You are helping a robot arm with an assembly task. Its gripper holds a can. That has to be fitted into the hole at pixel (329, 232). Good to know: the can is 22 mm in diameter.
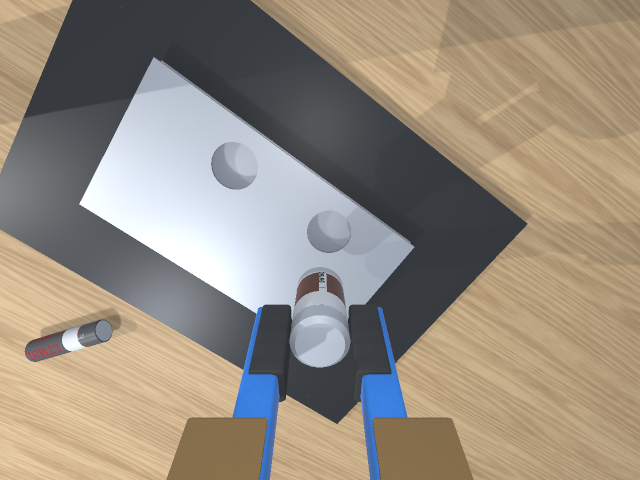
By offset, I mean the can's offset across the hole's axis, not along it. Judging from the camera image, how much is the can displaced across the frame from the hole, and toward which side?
5 mm toward the left
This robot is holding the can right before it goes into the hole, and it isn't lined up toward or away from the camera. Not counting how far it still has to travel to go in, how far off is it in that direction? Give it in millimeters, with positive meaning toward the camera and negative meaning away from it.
-20 mm
